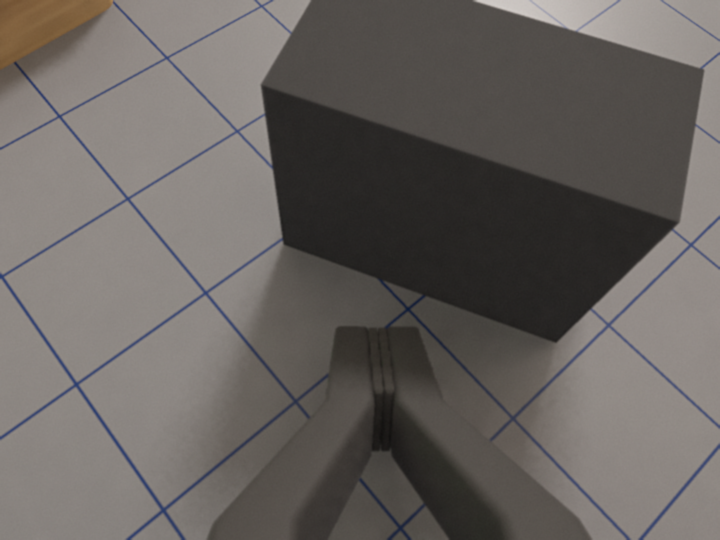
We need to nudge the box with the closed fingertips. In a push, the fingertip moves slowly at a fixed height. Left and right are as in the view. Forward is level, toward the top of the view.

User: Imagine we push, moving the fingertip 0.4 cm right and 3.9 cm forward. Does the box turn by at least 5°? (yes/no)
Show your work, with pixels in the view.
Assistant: The push goes from [375, 355] to [391, 207].
In the view, it goes mostly up.
The center of mass is at [457, 172]. Projected to the push's height, it's at [444, 213].
The push's line passes left of the center of mass.
Pushing up, left of the center of mass, turns it clockwise.
Answer: yes
